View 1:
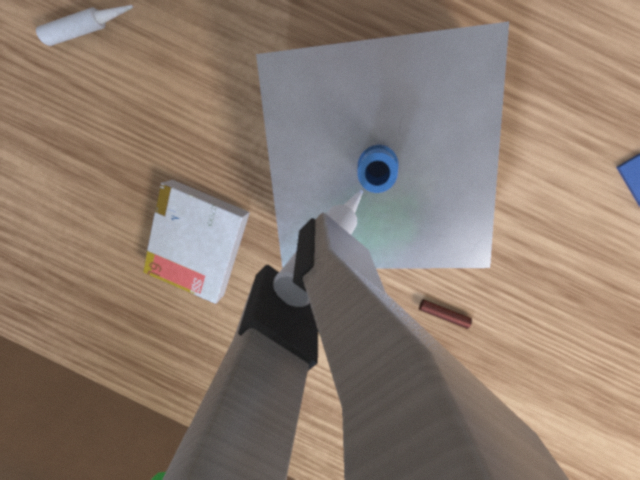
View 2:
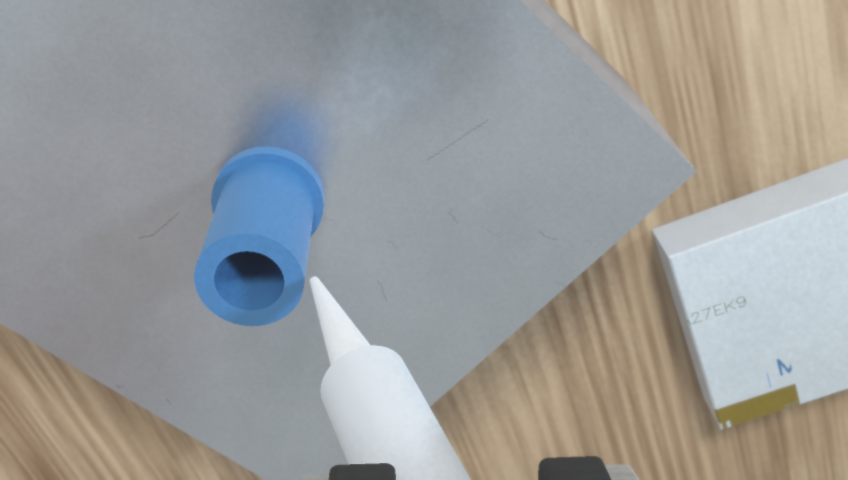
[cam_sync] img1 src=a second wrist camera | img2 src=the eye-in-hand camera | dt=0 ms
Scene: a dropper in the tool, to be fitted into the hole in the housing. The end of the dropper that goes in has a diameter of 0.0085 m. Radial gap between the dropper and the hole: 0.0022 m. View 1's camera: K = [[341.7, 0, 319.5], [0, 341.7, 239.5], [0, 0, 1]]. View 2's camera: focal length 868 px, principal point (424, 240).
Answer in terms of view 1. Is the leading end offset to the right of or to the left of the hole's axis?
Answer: left
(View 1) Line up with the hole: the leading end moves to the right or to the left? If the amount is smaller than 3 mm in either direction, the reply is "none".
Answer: right
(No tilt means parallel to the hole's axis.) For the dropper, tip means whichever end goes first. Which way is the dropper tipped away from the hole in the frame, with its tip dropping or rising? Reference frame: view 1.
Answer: rising
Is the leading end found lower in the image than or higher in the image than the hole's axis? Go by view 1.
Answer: lower
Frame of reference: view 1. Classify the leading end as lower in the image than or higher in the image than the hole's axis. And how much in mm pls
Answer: lower, 9.3 mm
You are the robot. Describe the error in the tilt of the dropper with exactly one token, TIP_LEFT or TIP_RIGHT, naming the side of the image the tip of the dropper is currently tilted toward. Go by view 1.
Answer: TIP_RIGHT
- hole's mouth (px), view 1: (377, 173)
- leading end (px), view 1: (361, 191)
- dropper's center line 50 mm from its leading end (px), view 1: (327, 239)
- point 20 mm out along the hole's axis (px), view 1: (377, 179)
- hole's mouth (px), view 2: (249, 281)
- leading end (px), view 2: (314, 280)
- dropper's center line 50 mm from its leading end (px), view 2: (403, 463)
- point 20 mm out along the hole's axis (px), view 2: (234, 345)
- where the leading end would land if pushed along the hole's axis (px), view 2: (314, 276)
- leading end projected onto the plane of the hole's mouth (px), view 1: (361, 191)
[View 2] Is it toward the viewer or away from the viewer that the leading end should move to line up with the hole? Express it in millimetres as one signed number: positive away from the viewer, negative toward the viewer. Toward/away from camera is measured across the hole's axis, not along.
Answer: +3.3
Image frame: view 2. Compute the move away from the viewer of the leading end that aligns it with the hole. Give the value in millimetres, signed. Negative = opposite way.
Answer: +3.3
